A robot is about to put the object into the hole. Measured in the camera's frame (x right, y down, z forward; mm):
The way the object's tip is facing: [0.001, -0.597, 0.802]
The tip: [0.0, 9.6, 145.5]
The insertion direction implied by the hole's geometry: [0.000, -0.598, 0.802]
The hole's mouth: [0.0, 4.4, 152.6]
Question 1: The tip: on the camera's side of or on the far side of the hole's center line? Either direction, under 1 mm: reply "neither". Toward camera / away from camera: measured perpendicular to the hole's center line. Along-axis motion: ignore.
neither
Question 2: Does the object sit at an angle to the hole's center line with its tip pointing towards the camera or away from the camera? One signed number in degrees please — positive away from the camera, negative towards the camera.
0
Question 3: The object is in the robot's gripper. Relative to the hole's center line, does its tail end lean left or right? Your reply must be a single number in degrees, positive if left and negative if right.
0
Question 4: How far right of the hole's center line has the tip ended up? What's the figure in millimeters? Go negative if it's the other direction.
0
